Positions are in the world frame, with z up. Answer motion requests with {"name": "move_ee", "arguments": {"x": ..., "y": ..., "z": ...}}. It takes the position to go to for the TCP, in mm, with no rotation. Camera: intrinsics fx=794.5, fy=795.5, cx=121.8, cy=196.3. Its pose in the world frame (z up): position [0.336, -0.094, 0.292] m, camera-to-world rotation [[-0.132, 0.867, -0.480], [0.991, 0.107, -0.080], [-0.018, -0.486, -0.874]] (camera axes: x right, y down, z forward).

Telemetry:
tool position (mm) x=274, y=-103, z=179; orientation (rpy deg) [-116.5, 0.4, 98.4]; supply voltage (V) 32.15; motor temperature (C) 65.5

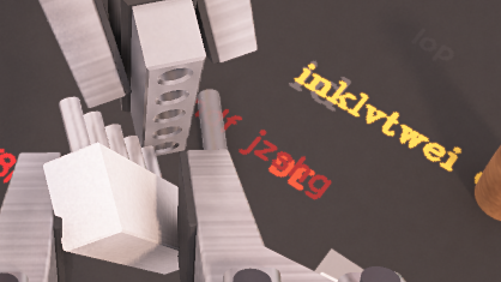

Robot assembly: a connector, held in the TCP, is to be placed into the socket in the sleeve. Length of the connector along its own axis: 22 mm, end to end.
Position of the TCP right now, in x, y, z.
x=274, y=-103, z=179
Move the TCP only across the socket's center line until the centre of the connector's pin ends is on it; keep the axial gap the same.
{"name": "move_ee", "arguments": {"x": 271, "y": -94, "z": 179}}
